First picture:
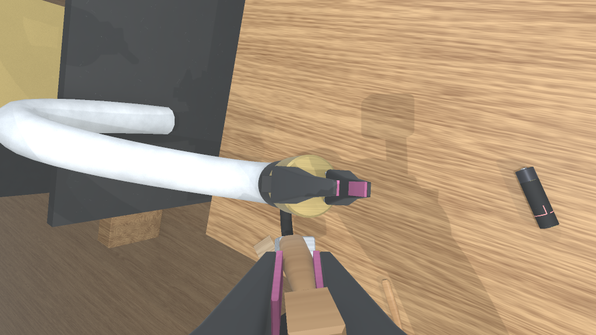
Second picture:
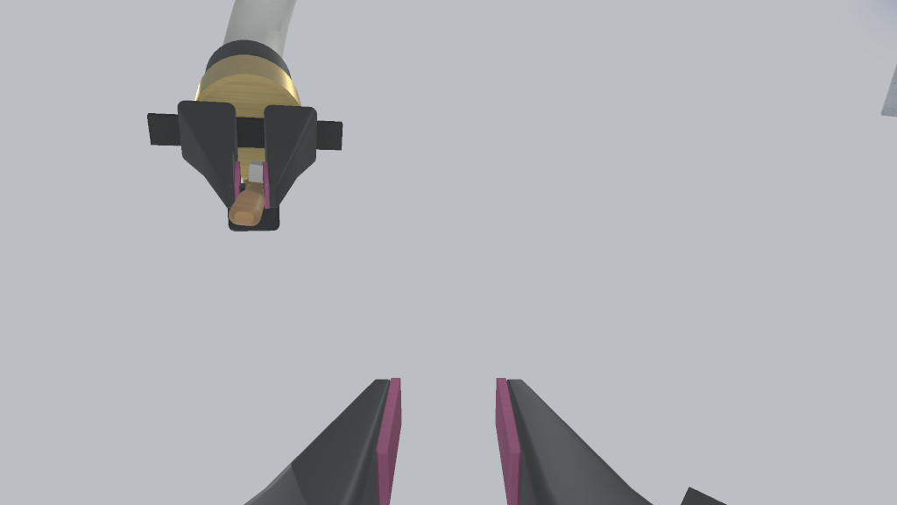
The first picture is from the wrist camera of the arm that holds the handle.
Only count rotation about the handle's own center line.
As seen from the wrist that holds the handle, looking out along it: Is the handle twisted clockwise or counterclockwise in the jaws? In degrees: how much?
Counterclockwise, 6°
